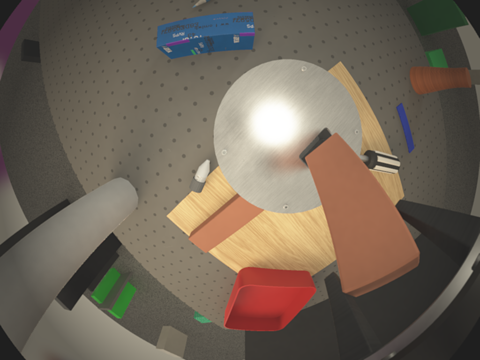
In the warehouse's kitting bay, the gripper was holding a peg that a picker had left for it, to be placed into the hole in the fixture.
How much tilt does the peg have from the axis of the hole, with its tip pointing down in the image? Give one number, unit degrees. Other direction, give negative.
-18.7
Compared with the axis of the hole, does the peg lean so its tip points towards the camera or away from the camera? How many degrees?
Away, 1.3 degrees
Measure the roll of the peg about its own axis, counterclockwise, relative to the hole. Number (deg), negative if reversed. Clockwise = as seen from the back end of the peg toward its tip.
0.0
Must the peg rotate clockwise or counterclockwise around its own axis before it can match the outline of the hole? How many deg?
0.0 degrees
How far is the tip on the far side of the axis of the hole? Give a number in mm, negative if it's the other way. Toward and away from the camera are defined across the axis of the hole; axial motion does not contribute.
+1.3
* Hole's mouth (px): (319, 149)
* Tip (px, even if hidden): (325, 151)
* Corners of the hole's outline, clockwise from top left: (326, 127), (338, 143), (312, 171), (299, 156)
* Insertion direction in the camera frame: [0.02, -0.31, 0.95]
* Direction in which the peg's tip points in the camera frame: [0.13, -0.58, 0.80]
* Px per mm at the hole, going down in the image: 1.1
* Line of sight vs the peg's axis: 32.9 degrees
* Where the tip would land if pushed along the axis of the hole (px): (321, 149)
